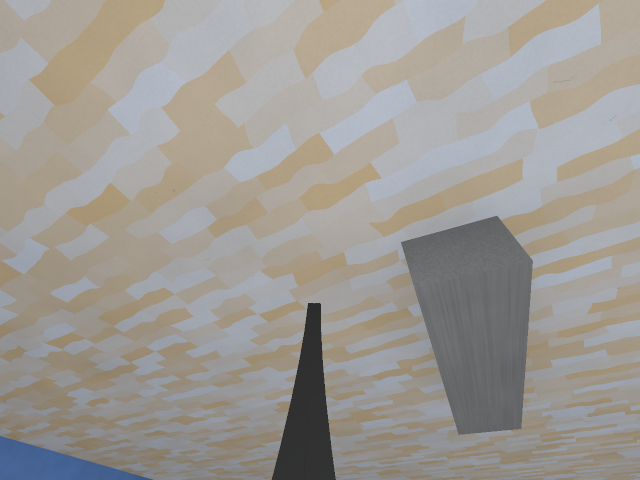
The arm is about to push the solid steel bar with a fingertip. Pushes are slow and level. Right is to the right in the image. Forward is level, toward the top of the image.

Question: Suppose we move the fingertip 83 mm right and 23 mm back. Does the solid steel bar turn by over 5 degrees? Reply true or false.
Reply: true
